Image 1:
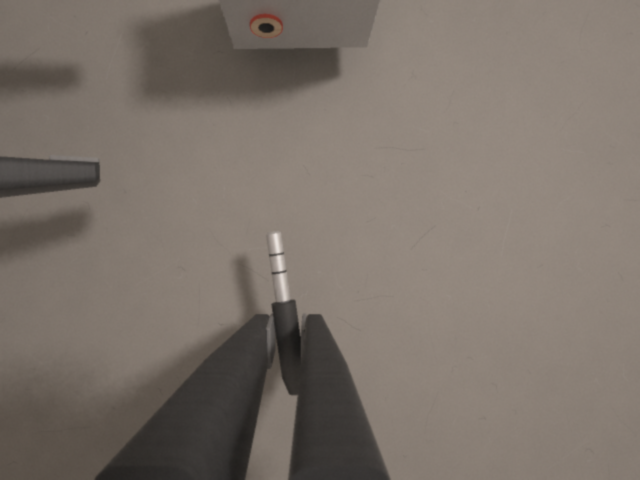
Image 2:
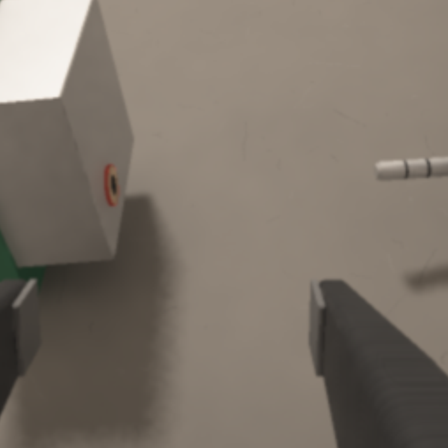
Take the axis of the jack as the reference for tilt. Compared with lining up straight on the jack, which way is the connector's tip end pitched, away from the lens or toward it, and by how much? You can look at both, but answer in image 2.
Toward the lens, 9°
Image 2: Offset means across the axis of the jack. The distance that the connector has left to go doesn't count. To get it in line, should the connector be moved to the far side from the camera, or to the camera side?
To the camera side, 2.7 mm.
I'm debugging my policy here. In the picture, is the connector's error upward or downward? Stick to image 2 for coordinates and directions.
Downward
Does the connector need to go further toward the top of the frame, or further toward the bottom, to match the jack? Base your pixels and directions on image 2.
Further toward the top
